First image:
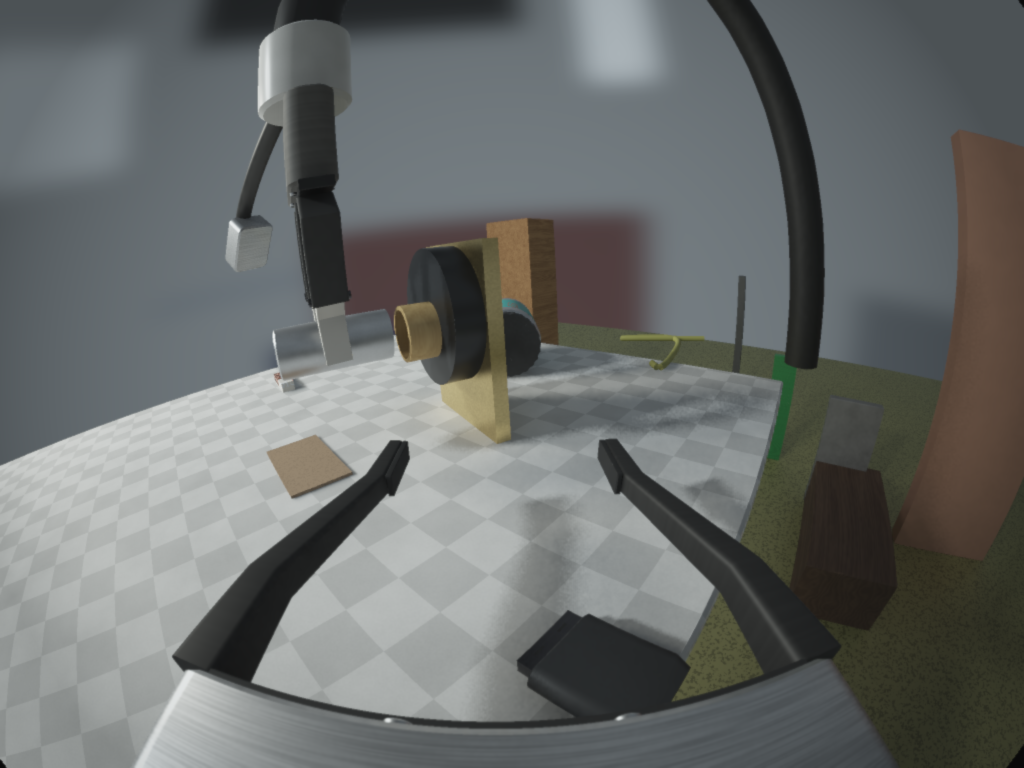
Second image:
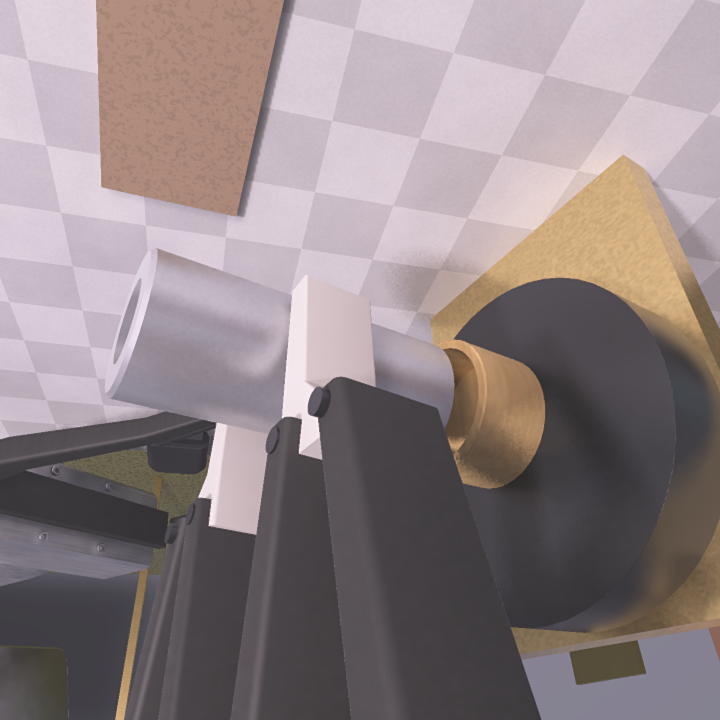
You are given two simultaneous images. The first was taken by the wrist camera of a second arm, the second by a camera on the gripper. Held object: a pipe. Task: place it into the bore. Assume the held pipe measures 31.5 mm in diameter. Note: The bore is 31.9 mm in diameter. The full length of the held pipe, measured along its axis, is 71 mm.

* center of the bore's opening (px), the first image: (401, 334)
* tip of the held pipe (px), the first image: (387, 333)
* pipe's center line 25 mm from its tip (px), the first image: (349, 340)
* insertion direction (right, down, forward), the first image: [0.86, -0.21, 0.47]
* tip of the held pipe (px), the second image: (414, 402)
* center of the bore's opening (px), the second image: (437, 405)
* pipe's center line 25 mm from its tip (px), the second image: (328, 378)
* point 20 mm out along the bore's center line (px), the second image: (374, 387)
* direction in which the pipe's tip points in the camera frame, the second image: [0.85, 0.27, 0.45]
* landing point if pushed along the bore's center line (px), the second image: (441, 410)
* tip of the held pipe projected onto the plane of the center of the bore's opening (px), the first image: (400, 331)
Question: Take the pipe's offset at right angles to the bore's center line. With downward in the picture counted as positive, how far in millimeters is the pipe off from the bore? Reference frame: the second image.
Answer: +1.0 mm
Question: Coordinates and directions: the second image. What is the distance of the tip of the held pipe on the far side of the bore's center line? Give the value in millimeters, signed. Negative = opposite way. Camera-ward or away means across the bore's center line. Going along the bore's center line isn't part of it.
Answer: -2.3
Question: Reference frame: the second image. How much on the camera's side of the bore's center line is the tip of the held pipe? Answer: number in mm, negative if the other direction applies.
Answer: 2.3
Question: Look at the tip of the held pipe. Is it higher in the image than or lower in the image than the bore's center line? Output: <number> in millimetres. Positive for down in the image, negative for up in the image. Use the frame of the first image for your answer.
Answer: -2.4
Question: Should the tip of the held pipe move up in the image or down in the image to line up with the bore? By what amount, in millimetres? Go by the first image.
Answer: 2.4 mm down
